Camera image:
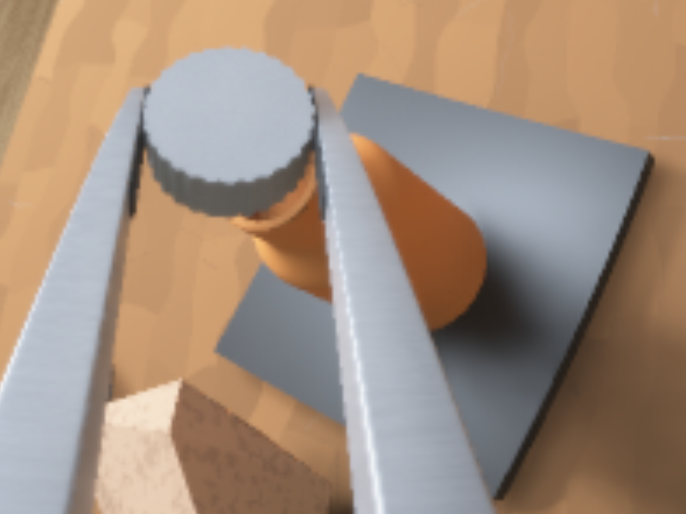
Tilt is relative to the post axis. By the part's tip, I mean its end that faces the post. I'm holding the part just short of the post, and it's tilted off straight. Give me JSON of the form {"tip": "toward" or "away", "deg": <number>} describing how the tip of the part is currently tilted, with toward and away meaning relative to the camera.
{"tip": "away", "deg": 20.6}
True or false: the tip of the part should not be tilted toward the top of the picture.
False
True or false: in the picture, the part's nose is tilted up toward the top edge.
False
